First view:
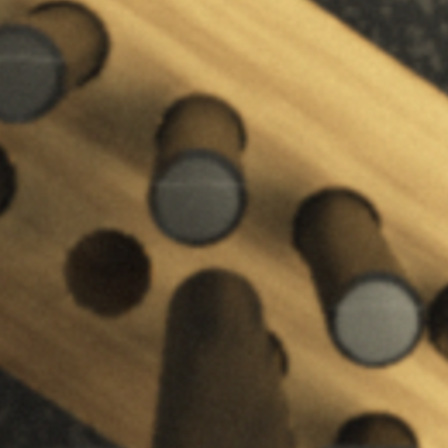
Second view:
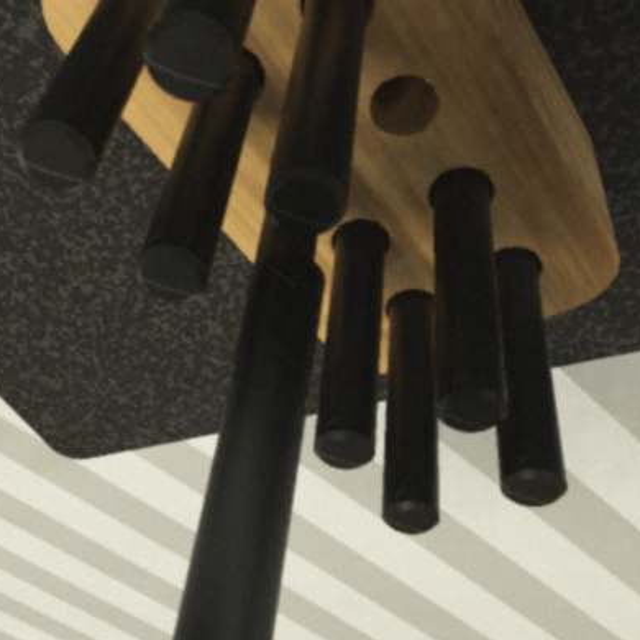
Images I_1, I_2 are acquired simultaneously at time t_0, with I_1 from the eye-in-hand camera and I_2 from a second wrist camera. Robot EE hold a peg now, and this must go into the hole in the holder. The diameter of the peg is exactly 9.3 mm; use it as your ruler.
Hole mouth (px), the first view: (108, 272)
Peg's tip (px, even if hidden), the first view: (215, 313)
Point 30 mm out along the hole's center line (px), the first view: (90, 327)
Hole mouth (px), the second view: (403, 107)
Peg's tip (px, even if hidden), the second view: (290, 274)
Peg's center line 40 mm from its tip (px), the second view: (240, 544)
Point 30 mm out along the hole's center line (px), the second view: (399, 219)
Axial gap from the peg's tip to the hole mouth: 43.3 mm
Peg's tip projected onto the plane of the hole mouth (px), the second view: (318, 103)
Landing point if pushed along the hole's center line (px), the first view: (214, 238)

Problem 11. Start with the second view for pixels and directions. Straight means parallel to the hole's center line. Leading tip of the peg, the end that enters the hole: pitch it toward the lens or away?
Away

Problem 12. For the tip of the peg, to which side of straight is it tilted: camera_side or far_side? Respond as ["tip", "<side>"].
["tip", "camera_side"]

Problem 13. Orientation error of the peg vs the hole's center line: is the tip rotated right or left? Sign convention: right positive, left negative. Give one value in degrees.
1

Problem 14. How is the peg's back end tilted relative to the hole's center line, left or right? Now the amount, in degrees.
Left, 1°

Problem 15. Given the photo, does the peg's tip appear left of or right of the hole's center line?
Left

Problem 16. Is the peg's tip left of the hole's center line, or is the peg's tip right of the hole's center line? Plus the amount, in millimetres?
Left, 13.7 mm
